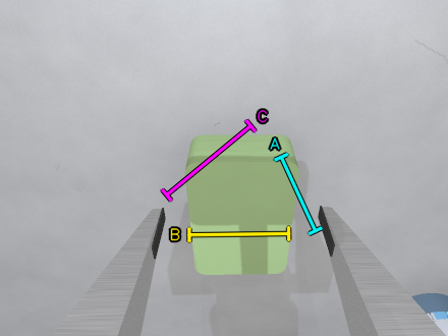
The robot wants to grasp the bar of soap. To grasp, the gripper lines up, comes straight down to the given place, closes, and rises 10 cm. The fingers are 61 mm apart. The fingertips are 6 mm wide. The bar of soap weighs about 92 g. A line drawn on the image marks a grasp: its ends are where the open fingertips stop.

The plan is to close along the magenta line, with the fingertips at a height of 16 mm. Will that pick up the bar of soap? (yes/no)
no
